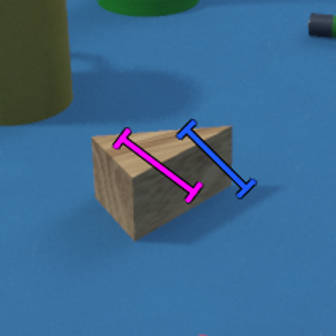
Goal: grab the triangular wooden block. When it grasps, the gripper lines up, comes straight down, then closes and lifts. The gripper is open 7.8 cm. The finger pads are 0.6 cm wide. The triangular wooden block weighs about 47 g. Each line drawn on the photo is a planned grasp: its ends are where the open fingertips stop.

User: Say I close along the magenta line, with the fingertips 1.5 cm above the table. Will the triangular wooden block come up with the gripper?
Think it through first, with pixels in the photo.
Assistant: Open fingertips: (122, 138) and (193, 192)
Way in: clear.
The fingers overlap it by 2.4 cm from their tips.
Width at the pads: 2.9 cm
Once gripped, the pads press on it about 20° from head-on.
Weight: about 47 g
Center of mass: (153, 176), 1.3 cm horizontally from the middle of where it's gripped
The pads can hold that.
Answer: Yes
